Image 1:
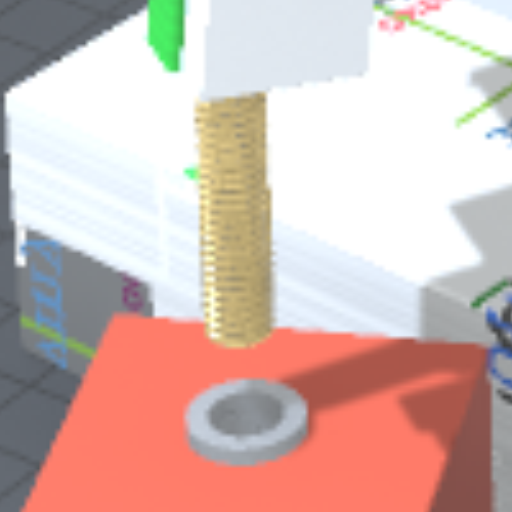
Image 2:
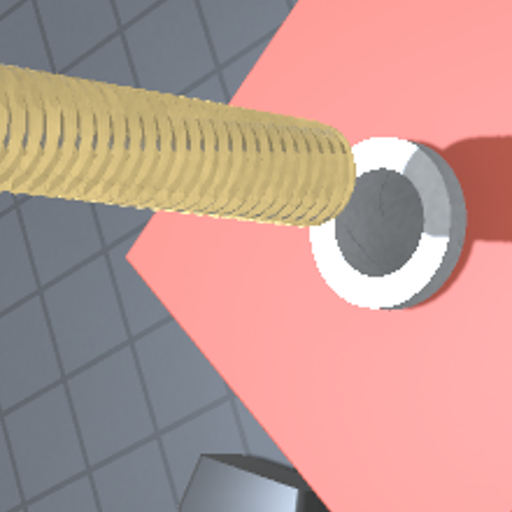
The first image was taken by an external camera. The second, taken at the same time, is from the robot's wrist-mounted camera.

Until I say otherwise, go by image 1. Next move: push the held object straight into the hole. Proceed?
No. Move the held object 3 mm towards the camera. Then slide it straight in.

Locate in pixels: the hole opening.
[246, 414]

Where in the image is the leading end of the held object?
[240, 328]

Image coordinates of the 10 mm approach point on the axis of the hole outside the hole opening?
[242, 340]

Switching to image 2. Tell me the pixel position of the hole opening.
[378, 222]

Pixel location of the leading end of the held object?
[316, 175]

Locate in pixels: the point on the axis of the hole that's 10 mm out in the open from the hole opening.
[300, 210]

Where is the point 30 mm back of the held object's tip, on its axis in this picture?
[21, 131]

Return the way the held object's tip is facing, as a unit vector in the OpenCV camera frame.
[0.65, 0.04, 0.76]

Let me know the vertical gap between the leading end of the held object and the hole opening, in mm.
10 mm

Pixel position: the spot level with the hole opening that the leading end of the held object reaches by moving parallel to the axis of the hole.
[390, 188]

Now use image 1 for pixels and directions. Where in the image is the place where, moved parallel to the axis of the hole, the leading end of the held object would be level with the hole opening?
[243, 399]
